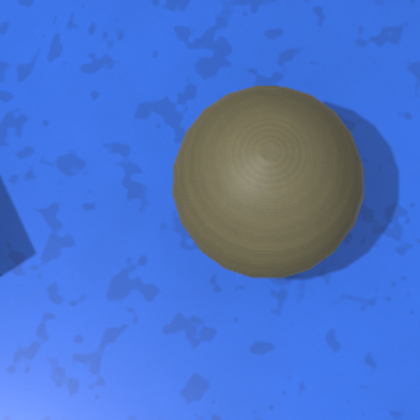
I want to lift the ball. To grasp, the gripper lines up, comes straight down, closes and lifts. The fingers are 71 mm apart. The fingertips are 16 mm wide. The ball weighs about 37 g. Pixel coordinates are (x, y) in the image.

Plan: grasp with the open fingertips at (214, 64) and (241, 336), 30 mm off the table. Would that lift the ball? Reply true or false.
true
